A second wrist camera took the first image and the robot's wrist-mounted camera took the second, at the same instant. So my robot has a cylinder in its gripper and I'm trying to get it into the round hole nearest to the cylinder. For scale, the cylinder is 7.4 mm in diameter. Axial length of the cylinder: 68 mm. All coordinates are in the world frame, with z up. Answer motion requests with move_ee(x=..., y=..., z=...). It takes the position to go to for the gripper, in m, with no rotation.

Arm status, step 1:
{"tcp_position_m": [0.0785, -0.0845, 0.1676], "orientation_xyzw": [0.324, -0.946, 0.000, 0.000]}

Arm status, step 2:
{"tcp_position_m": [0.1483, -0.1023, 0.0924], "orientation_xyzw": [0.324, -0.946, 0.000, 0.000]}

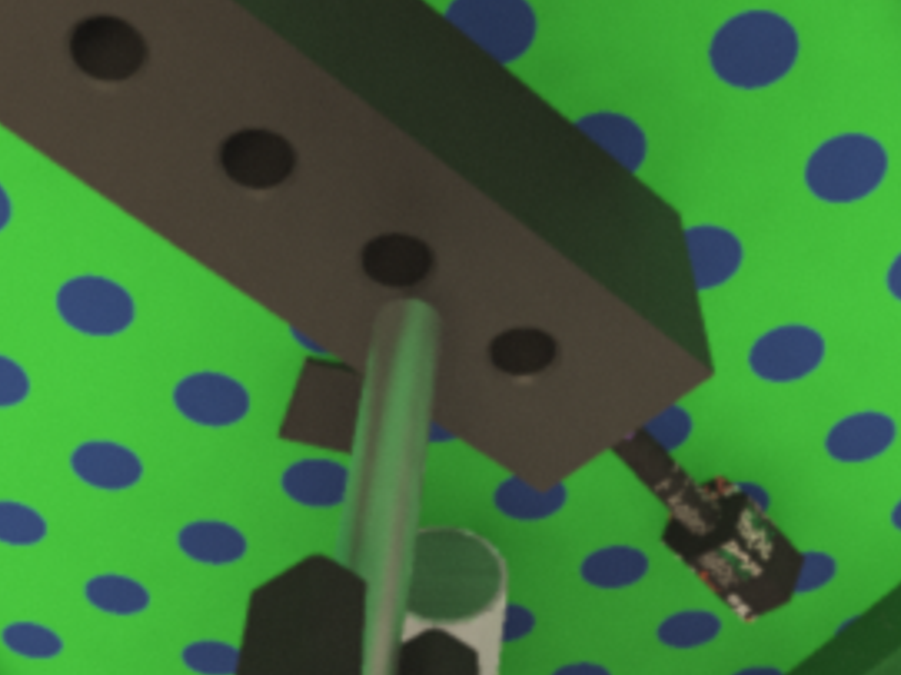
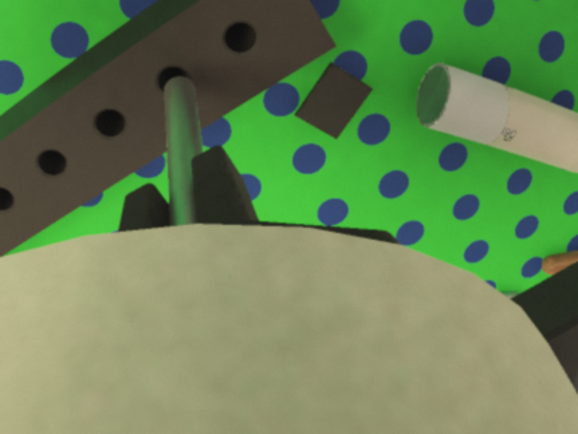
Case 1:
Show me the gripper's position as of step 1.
[0.0785, -0.0845, 0.1676]
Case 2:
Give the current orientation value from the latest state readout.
[0.324, -0.946, 0.000, 0.000]
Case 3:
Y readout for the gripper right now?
-0.1023 m
